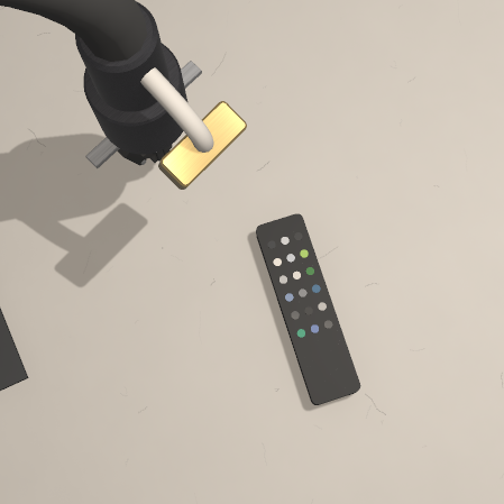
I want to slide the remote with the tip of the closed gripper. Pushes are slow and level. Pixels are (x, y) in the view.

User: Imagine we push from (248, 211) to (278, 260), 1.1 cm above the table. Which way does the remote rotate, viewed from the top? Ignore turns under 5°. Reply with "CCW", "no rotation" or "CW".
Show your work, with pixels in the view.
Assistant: In the view, it goes mostly down.
The center of mass is at (306, 308).
The push's line passes through the center of mass.
Pushing down, through the center of mass, slides it with almost no turn.
Answer: no rotation
